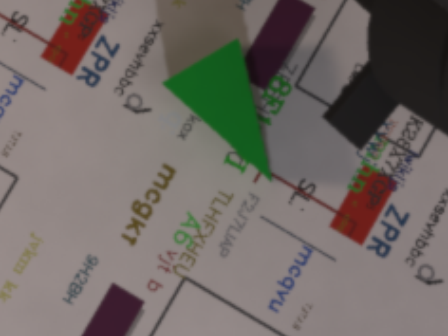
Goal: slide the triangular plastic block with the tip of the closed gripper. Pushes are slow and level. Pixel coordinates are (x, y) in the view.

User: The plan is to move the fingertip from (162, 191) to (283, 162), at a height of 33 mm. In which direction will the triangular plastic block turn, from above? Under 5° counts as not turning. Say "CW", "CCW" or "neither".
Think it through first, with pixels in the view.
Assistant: In the view, it goes mostly right.
The center of mass is at (225, 103).
The push's line passes below the center of mass.
Pushing right, below the center of mass, turns it counterclockwise.
Answer: CCW
